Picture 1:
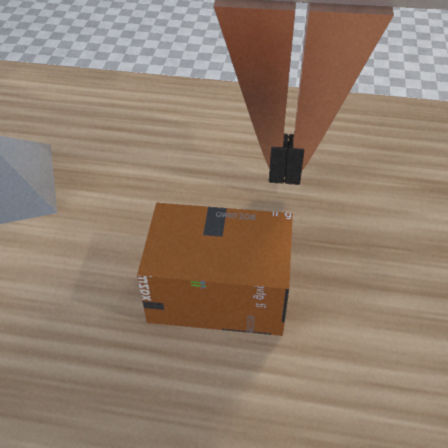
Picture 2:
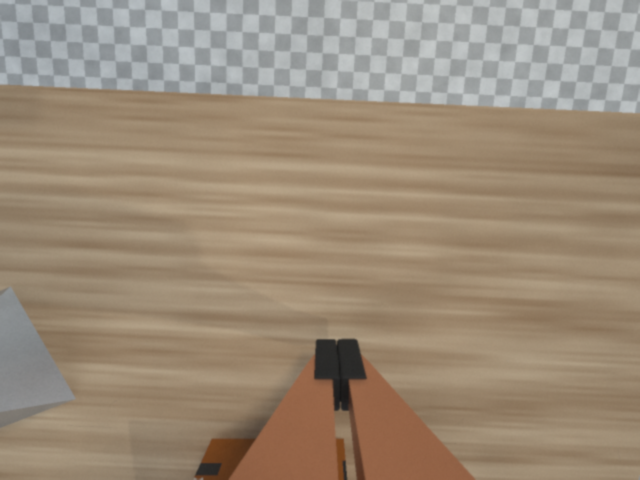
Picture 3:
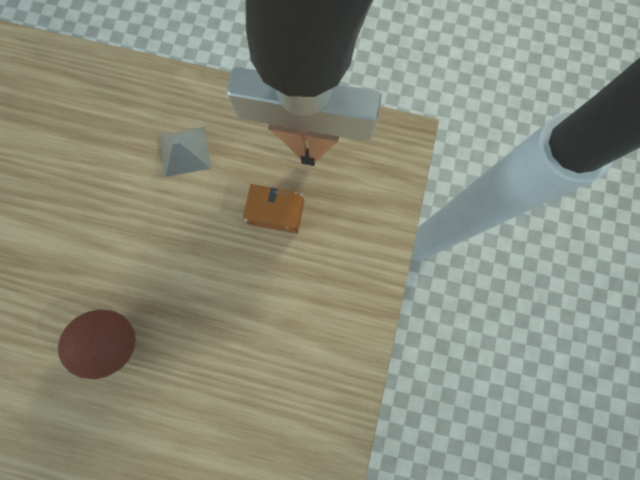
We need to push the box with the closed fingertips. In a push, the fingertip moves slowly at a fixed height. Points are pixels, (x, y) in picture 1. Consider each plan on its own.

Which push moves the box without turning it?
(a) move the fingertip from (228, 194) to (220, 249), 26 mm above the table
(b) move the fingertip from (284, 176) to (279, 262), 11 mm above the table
(a)
